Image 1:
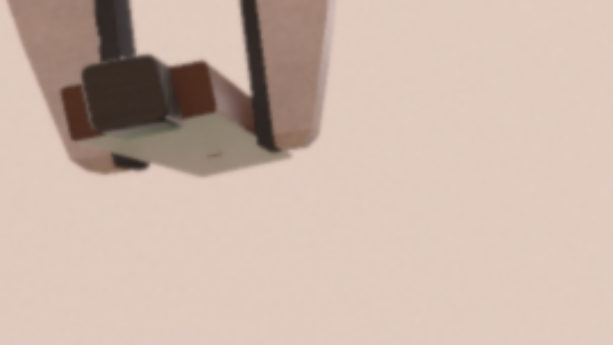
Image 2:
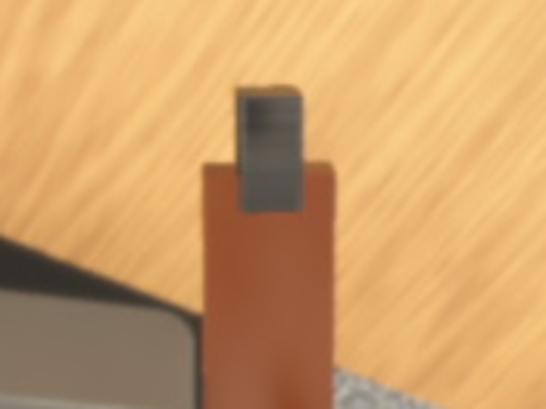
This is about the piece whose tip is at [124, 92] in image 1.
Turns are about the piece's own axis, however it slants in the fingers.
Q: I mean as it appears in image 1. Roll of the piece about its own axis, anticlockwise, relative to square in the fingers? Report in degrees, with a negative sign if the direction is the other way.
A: 5
